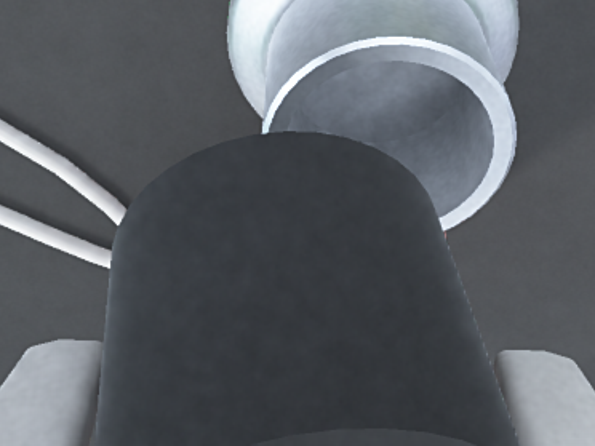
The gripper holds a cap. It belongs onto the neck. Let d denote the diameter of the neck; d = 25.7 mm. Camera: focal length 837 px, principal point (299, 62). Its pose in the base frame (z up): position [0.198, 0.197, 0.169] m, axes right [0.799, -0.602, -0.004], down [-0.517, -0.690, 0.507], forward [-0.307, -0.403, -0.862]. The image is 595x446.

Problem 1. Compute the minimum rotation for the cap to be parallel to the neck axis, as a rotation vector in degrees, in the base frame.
[-7, -3, 0]

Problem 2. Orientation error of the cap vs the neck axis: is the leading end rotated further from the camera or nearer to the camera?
nearer

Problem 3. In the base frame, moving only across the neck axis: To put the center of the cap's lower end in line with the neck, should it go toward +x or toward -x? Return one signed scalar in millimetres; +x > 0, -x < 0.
11.3

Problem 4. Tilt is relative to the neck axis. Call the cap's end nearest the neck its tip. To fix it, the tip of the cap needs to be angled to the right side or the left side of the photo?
It needs to be angled to the right side.

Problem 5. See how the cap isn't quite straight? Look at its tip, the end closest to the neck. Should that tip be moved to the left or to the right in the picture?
Right

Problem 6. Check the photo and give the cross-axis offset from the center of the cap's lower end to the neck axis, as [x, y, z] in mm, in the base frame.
[11.3, -3.1, 0.0]

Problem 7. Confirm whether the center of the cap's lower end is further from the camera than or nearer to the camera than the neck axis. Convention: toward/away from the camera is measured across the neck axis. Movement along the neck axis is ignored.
further

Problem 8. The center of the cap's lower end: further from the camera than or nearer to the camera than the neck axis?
further
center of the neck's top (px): (388, 151)
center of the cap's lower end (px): (278, 257)
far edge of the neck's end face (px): (389, 243)
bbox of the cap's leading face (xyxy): [112, 129, 437, 360]
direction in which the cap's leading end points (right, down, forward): [-0.12, -0.56, 0.82]
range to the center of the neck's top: 8.5 cm
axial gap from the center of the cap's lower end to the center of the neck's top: 10.6 mm
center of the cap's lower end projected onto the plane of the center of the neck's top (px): (281, 185)
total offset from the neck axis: 11.7 mm
